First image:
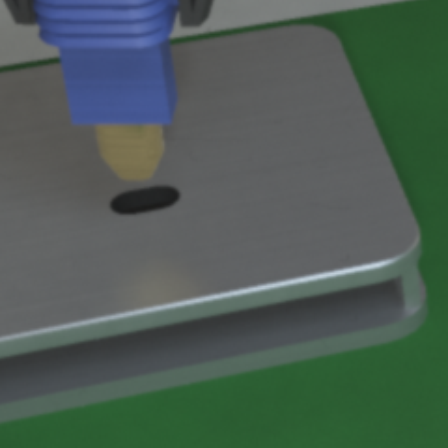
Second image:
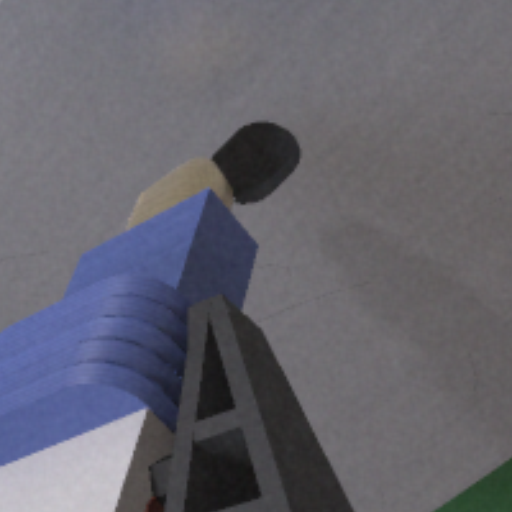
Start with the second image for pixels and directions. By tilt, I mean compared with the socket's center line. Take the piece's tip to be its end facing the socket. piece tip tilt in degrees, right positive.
4
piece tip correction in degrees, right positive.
-4
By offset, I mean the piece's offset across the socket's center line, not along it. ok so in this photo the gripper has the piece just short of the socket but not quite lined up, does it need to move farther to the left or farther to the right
farther to the right
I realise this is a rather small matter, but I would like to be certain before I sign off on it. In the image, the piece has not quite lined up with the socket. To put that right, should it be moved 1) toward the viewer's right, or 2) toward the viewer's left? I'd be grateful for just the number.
1
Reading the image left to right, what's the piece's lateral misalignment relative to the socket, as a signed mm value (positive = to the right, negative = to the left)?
-6.3 mm
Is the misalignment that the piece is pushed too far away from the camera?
No
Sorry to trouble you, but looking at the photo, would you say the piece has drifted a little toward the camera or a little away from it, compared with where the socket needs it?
toward
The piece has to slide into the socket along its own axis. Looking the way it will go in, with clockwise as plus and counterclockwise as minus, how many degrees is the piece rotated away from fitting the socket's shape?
+16°
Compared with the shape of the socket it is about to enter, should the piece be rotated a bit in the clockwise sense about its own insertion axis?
No
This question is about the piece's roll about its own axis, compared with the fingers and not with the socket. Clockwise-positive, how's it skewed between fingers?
-4°
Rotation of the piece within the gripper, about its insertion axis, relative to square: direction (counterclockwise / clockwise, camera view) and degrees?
counterclockwise, 4°
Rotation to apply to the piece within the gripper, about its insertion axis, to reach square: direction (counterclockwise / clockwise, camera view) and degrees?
clockwise, 4°
